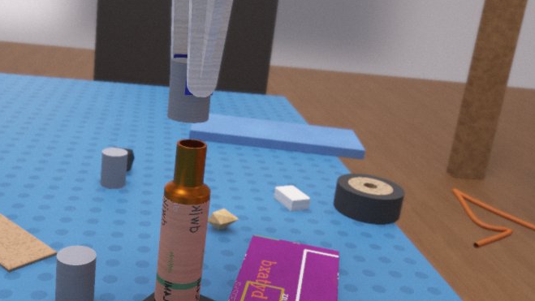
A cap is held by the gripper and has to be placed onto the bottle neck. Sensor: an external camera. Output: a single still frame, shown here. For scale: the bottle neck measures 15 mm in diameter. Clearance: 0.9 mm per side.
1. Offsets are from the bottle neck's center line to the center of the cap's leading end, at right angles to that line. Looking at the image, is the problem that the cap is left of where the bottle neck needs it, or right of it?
It's left of it.
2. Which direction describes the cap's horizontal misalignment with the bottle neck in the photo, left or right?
Left
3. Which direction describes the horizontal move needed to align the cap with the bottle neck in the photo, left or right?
Right
